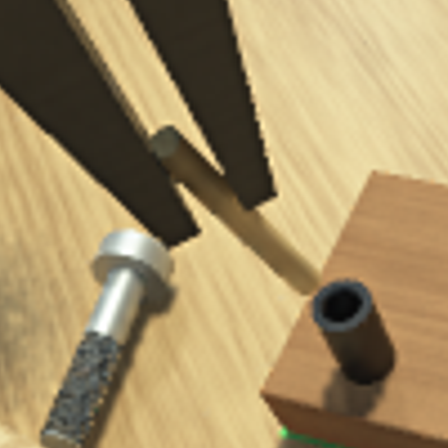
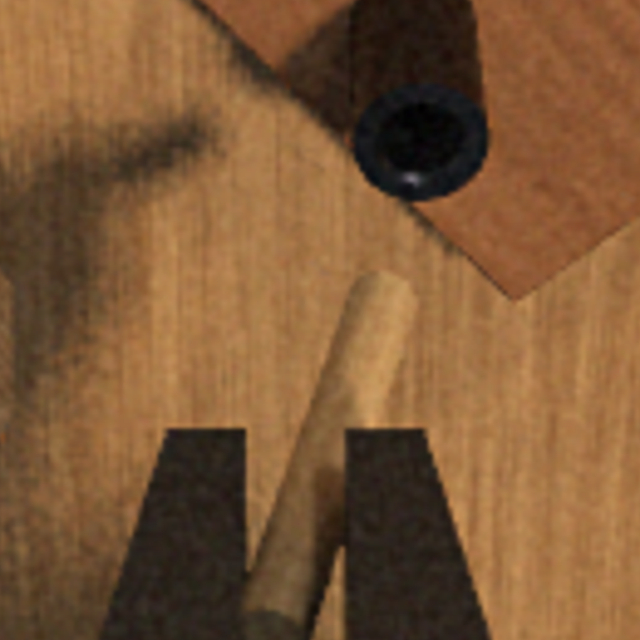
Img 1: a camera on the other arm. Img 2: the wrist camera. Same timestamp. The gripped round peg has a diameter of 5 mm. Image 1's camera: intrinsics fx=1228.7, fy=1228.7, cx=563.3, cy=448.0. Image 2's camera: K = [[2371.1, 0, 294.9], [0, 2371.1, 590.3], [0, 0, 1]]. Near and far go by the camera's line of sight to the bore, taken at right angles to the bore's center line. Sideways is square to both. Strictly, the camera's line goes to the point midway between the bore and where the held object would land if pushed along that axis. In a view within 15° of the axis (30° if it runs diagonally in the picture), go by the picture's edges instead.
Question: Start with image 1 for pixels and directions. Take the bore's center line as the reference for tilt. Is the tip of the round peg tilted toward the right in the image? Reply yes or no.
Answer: yes
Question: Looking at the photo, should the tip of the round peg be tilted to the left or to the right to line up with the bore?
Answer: To the left.
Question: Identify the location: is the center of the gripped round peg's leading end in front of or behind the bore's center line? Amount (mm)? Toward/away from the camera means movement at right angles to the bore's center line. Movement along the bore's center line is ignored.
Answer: In front, 4.2 mm
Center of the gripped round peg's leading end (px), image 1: [307, 280]
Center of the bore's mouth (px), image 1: [341, 304]
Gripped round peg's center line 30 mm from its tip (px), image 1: [196, 173]
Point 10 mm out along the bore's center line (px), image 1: [323, 269]
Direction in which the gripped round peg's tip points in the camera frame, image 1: [0.31, 0.35, 0.88]
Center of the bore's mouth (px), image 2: [420, 143]
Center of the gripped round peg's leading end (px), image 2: [382, 300]
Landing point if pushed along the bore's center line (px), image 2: [377, 189]
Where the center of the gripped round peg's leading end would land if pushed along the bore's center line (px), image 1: [333, 331]
